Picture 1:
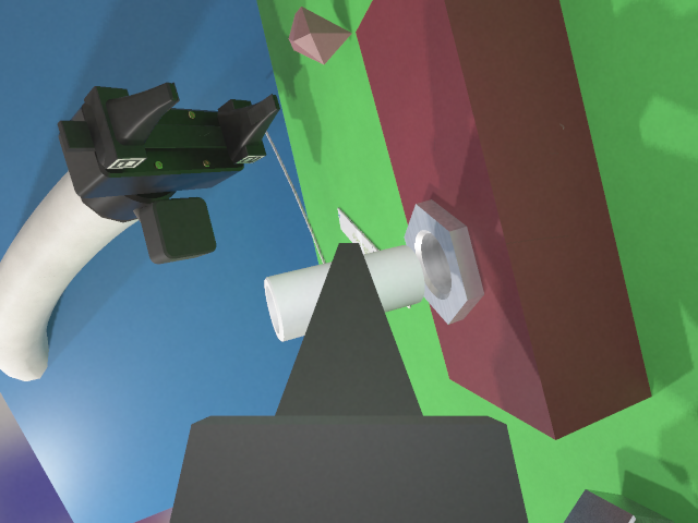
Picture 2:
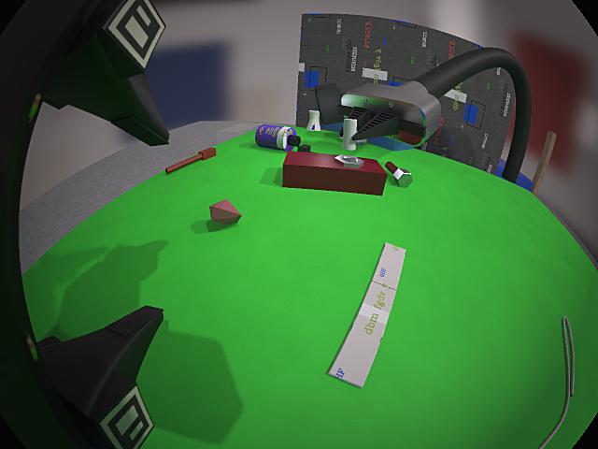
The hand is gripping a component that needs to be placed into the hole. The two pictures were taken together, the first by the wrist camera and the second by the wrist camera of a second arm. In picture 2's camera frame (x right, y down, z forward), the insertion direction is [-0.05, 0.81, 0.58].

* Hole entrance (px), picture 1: (432, 265)
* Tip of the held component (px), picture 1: (409, 274)
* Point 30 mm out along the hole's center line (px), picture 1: (313, 303)
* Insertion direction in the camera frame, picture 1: [0.93, -0.28, 0.23]
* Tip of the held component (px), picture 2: (348, 148)
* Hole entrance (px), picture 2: (349, 159)
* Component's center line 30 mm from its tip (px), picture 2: (350, 119)
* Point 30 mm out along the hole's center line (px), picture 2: (353, 130)
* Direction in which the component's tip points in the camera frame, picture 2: [0.01, 0.86, 0.51]
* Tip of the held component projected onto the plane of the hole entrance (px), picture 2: (347, 156)
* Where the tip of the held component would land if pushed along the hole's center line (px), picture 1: (445, 262)
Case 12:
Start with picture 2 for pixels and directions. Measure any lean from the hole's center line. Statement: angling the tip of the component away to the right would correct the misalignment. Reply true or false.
false
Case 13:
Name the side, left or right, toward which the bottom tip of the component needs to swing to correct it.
left
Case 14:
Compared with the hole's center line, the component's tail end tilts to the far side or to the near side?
Far side
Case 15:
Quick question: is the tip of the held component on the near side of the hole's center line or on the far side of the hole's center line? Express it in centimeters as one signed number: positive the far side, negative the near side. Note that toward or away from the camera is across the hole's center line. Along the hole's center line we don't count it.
0.73
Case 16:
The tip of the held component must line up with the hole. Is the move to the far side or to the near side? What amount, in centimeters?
Near side, 0.73 cm
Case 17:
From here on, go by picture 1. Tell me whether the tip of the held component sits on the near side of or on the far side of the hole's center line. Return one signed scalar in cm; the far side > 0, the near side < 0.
-0.76
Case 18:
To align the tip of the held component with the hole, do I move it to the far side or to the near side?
Far side
